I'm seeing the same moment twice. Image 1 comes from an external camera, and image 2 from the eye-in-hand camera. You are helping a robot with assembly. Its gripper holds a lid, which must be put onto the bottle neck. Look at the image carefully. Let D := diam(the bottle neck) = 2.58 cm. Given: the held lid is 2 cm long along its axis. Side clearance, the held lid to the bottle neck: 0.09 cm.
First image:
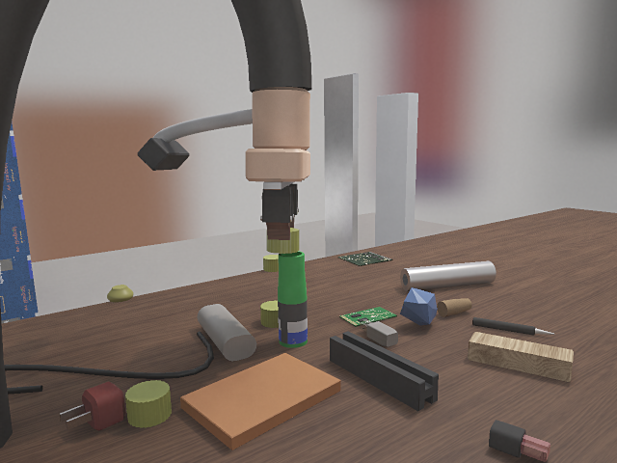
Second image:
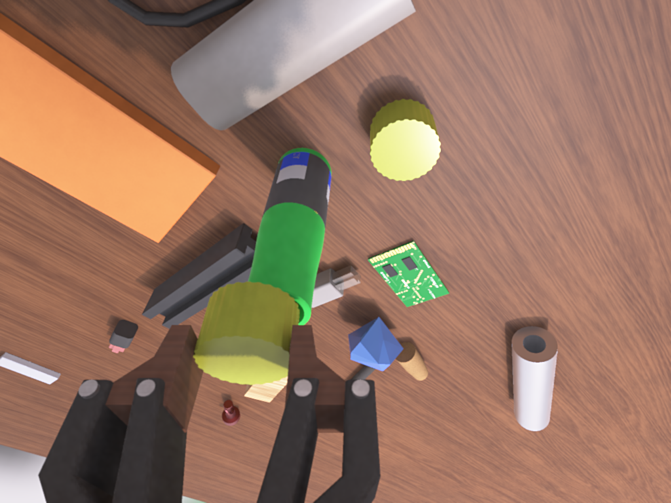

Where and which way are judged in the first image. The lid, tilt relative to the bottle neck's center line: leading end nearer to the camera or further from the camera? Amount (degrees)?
3° nearer
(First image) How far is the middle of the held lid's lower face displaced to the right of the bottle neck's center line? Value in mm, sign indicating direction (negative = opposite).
-8
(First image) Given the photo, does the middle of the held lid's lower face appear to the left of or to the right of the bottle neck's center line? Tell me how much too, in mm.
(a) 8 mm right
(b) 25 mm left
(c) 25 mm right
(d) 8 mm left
d
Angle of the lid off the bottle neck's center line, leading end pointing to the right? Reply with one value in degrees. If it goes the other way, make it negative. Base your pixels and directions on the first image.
-1
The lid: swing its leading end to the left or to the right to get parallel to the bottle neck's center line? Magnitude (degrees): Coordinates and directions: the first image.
1° right
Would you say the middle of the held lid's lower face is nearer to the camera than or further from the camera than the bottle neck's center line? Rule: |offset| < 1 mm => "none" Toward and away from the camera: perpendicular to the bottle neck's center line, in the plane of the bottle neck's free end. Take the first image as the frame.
Nearer
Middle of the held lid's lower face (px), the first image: (282, 250)
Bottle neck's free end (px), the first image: (291, 253)
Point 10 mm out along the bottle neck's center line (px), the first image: (291, 243)
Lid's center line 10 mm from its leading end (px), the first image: (282, 240)
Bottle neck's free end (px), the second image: (276, 311)
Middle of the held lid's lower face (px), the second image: (254, 309)
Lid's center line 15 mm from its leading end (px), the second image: (247, 348)
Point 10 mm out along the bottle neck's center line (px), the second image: (271, 334)
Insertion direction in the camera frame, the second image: [0.05, -0.70, 0.71]
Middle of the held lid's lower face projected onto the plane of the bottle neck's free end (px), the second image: (257, 298)
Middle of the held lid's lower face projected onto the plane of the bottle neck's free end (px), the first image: (283, 255)
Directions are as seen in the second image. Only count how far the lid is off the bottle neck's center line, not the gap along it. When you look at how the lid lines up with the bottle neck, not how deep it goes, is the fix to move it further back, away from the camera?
Yes
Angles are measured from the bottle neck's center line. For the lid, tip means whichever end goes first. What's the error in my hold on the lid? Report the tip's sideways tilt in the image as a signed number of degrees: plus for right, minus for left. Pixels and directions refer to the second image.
-3°
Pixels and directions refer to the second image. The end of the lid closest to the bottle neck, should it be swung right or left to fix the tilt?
It should be swung right.
